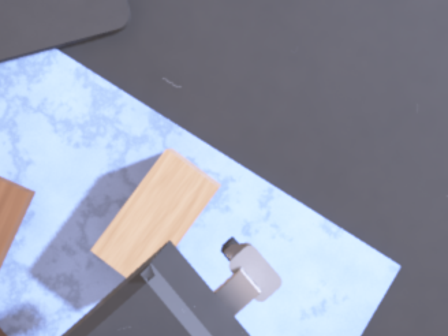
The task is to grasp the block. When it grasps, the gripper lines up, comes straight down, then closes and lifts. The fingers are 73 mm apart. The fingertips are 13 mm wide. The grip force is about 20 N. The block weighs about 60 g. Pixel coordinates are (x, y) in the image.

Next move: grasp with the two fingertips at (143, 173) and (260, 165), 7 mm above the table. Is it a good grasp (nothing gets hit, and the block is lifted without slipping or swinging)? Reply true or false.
false
